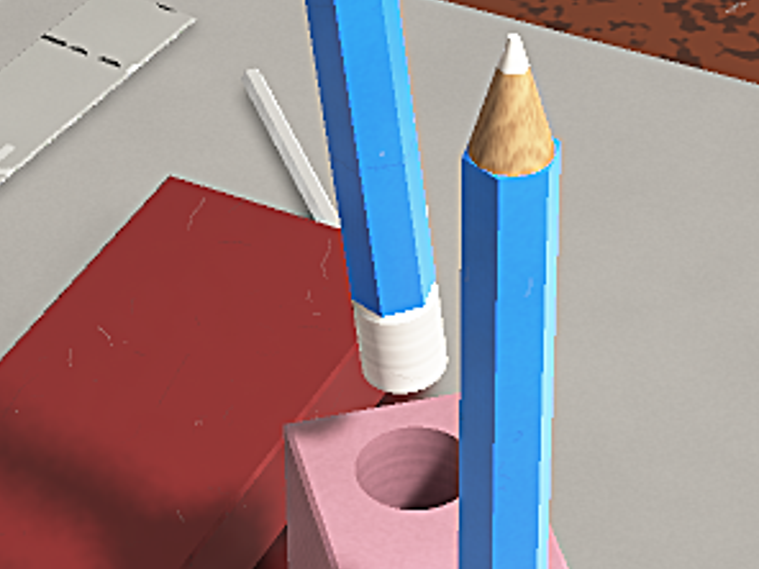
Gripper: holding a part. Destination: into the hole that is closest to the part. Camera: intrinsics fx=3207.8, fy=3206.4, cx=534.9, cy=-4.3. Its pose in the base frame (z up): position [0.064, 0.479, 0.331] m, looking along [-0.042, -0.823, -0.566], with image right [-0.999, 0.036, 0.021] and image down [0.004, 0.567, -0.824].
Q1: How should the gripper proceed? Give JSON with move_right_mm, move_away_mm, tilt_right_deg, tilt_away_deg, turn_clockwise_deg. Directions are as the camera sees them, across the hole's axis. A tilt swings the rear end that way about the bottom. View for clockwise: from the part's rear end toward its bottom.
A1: {"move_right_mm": 1.2, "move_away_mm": -1.2, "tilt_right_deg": 6, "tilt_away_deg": 3, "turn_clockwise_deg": 0}
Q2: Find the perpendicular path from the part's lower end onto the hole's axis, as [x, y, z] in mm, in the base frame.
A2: [-1.2, 1.2, 0.0]
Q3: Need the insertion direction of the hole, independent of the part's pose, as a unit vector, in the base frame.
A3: [0.00, 0.00, -1.00]
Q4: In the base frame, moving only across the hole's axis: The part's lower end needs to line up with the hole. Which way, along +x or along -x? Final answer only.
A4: -x
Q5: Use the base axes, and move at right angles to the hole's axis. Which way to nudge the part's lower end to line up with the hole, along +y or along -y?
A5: +y
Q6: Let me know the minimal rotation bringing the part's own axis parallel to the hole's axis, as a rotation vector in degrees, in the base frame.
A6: [3, -6, 0]
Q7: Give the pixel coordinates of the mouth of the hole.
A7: (415, 468)
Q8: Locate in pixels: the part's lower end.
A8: (405, 369)
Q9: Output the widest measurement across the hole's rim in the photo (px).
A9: 121
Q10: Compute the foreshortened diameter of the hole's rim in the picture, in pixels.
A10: 83
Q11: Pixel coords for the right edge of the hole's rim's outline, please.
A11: (476, 467)
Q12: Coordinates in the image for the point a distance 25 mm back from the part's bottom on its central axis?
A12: (383, 215)
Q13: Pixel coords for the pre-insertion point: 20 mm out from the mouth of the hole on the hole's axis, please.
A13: (415, 345)
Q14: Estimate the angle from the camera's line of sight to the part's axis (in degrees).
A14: 46.5
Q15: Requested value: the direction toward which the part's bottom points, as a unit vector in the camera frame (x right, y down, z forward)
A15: [0.08, 0.79, 0.60]
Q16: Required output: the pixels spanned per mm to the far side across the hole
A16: 5.5
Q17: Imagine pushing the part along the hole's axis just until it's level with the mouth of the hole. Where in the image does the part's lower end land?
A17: (405, 461)
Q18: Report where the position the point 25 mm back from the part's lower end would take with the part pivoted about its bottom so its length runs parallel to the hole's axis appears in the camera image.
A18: (405, 207)
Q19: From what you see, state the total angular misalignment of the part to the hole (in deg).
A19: 6.5
